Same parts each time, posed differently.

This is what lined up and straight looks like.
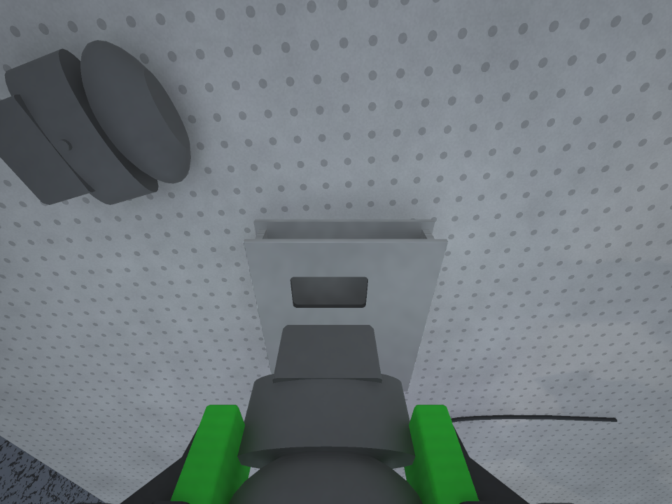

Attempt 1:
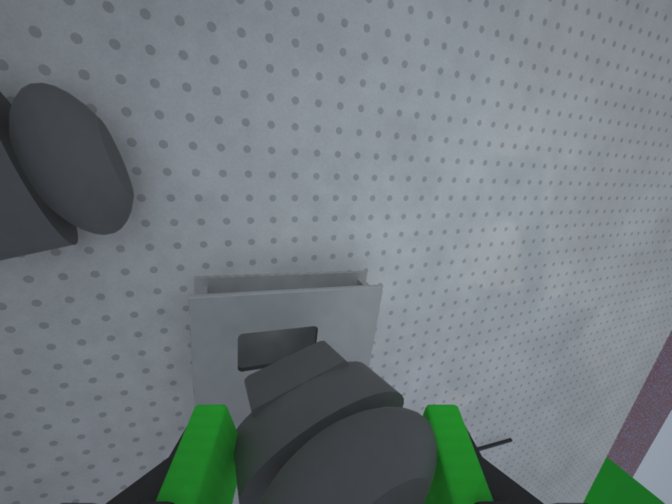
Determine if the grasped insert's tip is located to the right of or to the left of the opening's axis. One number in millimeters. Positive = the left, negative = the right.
-2
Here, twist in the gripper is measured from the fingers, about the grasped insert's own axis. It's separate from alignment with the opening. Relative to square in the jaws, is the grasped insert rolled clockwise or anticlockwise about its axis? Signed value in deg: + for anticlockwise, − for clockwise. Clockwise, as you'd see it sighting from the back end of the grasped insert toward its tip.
16
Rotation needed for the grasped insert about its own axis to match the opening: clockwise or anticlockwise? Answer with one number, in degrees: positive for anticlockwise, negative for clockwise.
-17
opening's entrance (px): (279, 348)

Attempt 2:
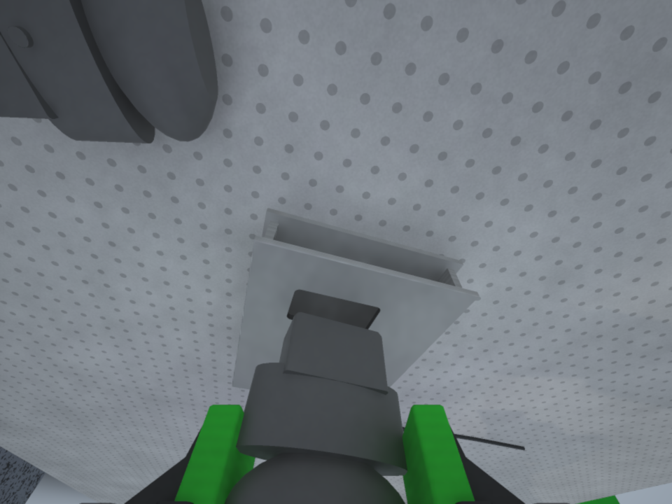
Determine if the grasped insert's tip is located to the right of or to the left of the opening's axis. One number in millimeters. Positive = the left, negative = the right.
0
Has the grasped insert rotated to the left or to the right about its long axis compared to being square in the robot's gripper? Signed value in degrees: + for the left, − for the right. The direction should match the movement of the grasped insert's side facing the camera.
-20
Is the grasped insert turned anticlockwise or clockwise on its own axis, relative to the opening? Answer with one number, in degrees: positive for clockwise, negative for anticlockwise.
3
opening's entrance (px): (332, 313)

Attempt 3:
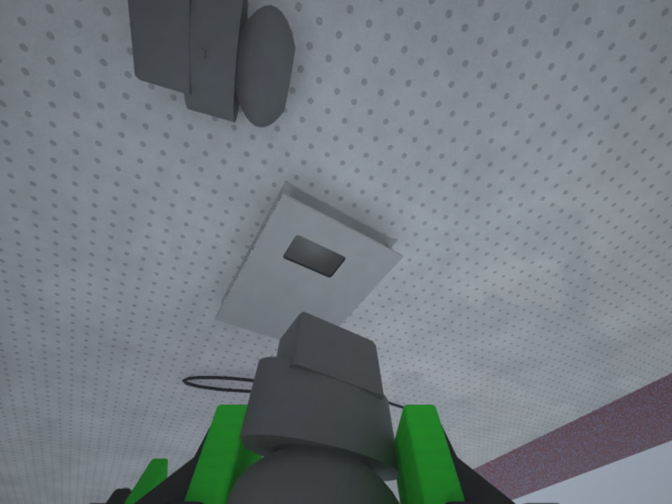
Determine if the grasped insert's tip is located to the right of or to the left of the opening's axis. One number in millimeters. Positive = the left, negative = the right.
-5
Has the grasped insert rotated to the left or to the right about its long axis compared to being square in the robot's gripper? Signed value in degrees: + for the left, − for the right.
-32
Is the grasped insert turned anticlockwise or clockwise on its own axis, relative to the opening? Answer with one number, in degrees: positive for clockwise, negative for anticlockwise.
0
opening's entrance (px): (314, 257)

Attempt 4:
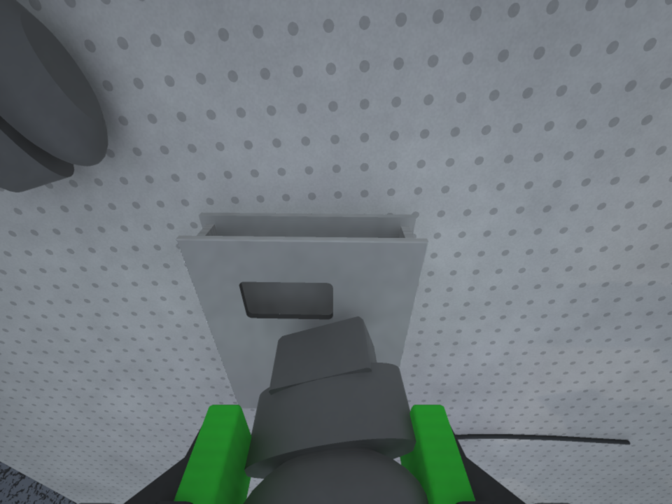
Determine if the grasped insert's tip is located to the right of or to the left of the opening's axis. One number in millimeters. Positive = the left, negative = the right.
-16
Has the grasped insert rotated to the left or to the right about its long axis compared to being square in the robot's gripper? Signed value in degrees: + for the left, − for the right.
19
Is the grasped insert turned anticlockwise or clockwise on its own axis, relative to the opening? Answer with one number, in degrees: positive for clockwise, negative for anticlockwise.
-19
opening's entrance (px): (287, 301)

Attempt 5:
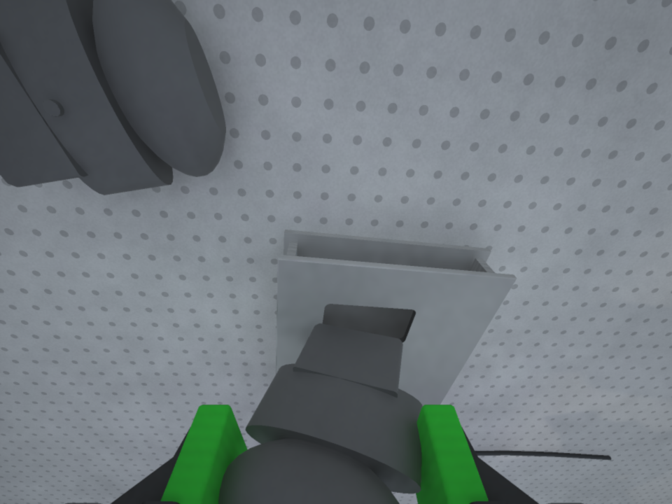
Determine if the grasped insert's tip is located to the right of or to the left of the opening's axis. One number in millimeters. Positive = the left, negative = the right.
5
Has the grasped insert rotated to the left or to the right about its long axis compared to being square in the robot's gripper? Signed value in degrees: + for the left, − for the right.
2
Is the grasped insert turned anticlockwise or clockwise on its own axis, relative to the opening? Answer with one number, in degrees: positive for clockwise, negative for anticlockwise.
-10
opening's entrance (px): (367, 324)

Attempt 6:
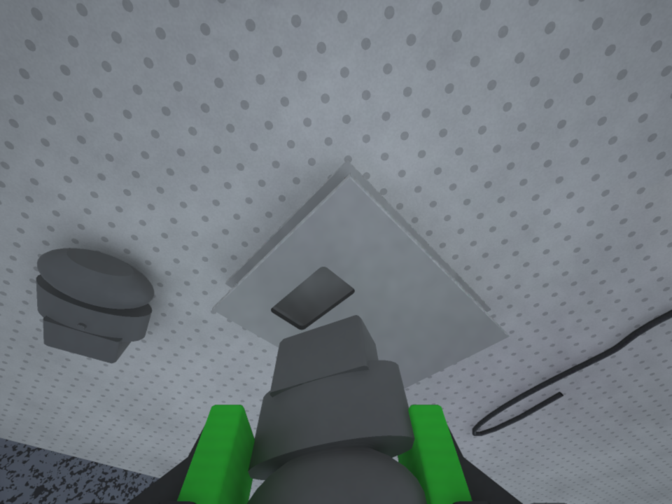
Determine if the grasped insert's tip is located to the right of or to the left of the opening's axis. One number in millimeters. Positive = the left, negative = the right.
-7
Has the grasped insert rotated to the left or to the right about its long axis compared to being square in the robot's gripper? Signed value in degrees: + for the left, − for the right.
24
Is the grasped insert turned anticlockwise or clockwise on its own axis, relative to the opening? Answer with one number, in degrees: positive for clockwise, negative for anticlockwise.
21
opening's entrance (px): (311, 301)

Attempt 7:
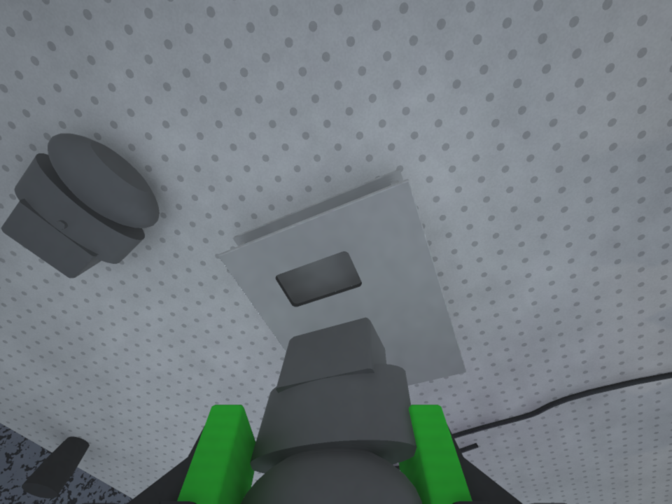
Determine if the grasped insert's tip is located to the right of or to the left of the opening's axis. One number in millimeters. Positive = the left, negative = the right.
-9
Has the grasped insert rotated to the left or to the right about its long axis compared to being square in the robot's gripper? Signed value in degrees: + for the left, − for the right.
25
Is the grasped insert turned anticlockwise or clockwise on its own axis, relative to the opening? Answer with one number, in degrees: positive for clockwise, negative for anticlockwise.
-1
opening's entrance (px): (318, 280)
